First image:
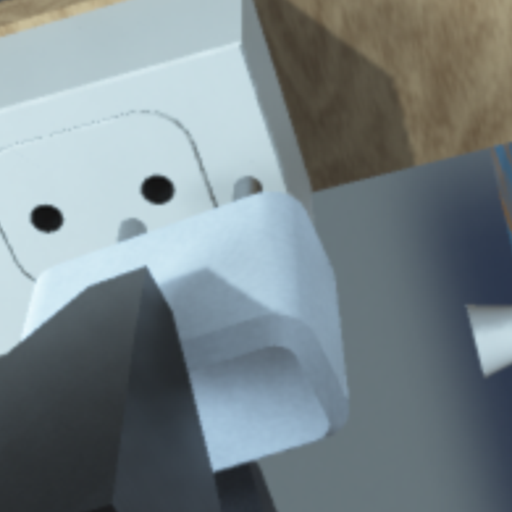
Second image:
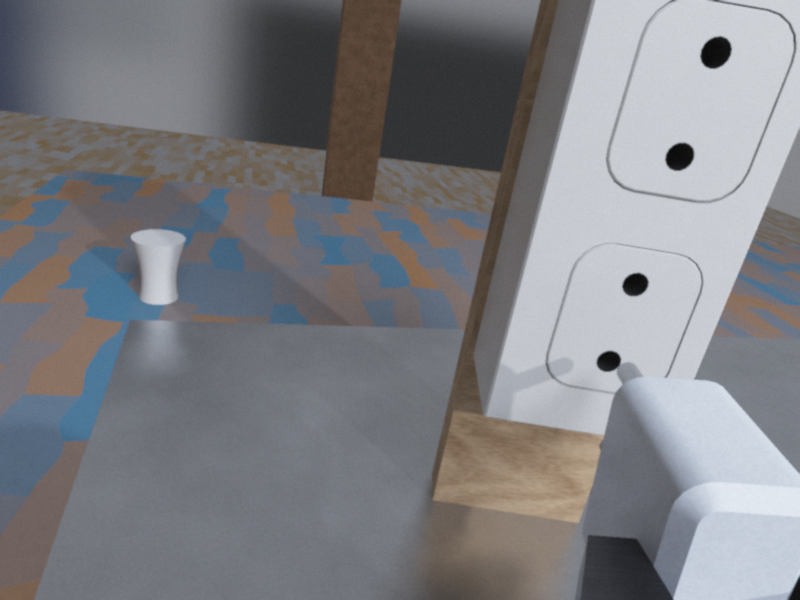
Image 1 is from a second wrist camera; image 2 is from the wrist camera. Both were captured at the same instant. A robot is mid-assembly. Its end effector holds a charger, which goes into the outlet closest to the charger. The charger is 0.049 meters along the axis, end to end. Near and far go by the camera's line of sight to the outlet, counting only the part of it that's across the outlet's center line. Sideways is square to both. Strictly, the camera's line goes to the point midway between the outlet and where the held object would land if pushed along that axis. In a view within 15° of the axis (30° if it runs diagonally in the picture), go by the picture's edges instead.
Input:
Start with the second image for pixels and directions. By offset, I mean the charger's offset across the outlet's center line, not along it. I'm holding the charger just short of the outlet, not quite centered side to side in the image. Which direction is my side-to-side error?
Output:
Leftward.
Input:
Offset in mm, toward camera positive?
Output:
-11.9 mm
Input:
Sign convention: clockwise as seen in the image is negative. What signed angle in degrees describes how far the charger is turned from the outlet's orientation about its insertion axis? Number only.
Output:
6
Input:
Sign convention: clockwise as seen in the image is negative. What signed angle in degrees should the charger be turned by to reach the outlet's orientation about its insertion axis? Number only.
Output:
-6
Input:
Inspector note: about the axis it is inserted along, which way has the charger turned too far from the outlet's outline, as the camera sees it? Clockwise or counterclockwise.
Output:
counterclockwise
